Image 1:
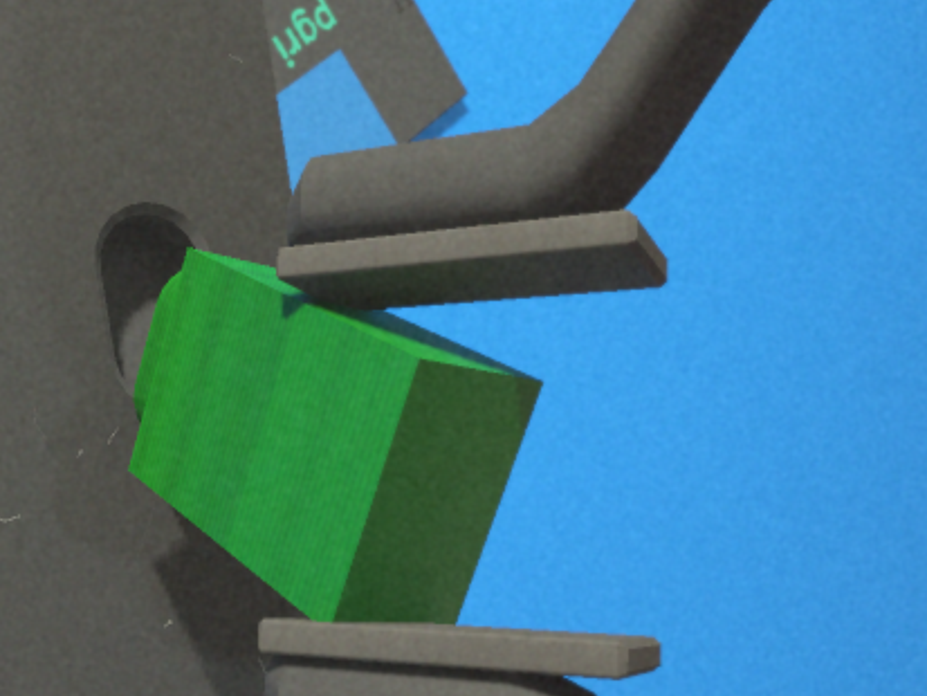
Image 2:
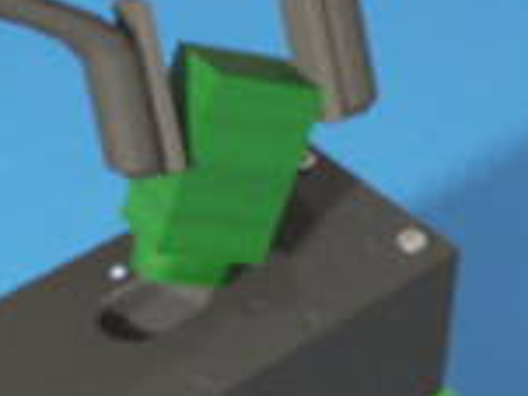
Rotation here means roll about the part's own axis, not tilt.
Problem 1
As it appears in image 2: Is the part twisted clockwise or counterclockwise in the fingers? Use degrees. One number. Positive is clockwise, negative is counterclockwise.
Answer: -2
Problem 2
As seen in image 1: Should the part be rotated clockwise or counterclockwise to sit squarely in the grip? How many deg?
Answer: Clockwise, 2°
